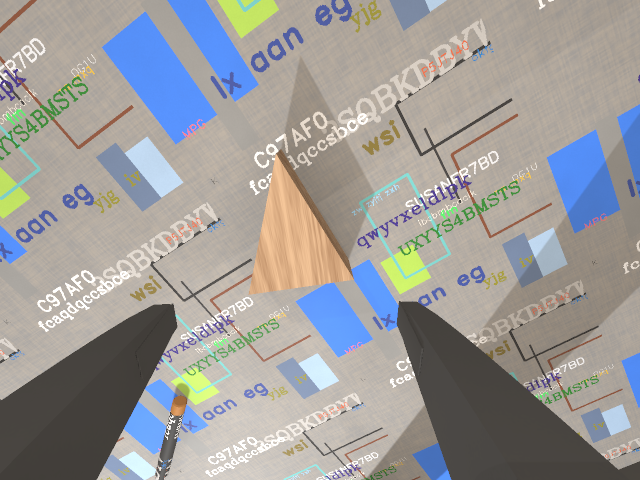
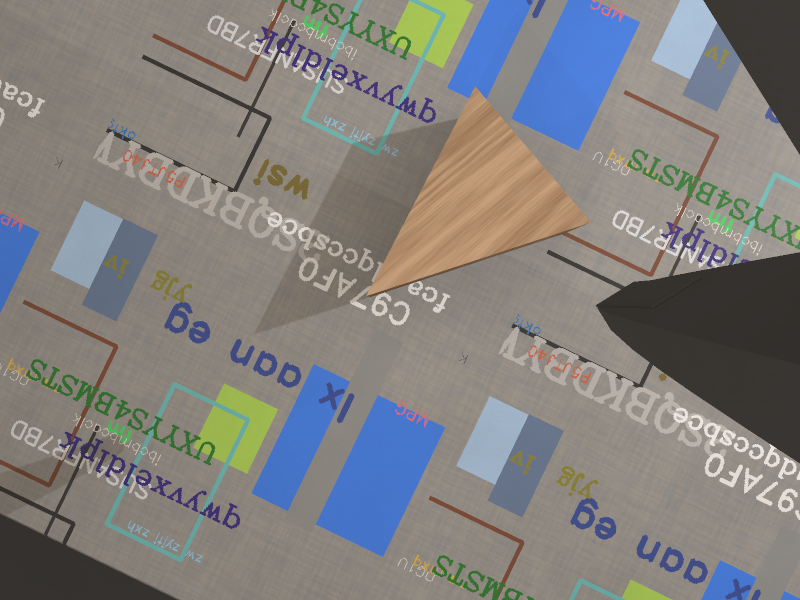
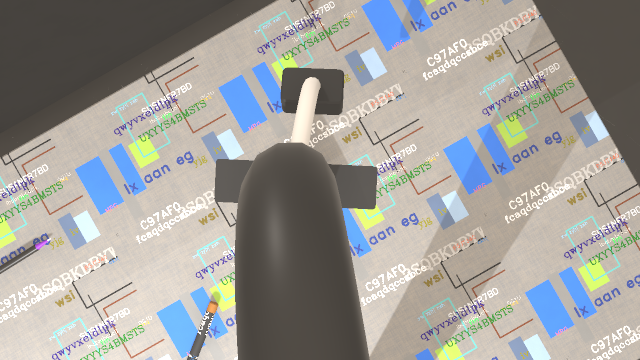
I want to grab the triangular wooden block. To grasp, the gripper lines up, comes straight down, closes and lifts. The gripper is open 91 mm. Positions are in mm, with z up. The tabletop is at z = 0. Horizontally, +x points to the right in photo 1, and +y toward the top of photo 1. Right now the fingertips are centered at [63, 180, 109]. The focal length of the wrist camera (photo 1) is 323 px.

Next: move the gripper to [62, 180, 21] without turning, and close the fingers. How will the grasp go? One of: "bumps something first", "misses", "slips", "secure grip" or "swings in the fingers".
secure grip

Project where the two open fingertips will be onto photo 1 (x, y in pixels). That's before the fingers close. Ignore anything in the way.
[227, 240] and [363, 239]

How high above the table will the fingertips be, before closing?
21 mm

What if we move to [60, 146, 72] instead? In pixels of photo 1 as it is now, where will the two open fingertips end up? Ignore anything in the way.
[207, 330] and [371, 328]

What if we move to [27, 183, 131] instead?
[42, 347] and [311, 343]

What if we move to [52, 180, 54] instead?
[195, 259] and [355, 258]

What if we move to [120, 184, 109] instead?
[316, 304] and [536, 301]

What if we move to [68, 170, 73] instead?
[216, 292] and [389, 290]

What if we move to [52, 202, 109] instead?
[137, 265] and [374, 263]

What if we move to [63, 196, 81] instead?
[193, 253] and [385, 251]

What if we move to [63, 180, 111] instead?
[174, 317] and [398, 314]
